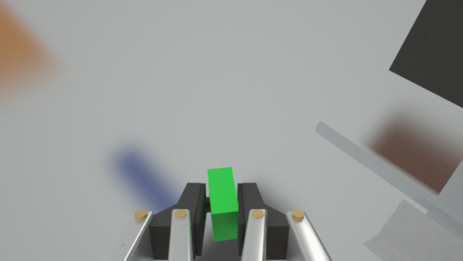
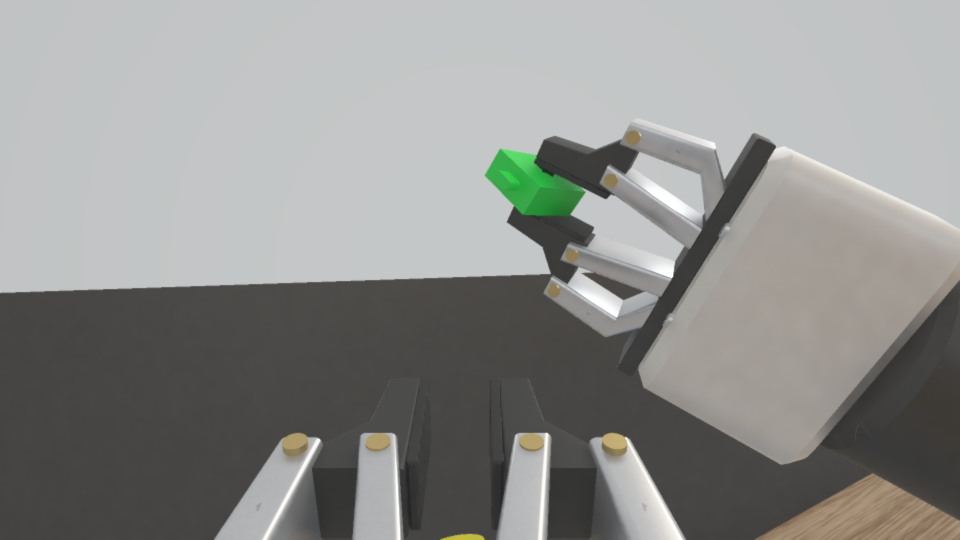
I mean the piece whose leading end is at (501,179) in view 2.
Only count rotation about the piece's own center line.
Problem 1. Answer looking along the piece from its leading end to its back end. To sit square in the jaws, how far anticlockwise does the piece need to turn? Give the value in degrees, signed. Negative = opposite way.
8.0
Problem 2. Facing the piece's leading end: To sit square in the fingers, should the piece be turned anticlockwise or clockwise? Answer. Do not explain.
Anticlockwise
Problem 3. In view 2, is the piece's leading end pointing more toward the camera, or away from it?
Toward
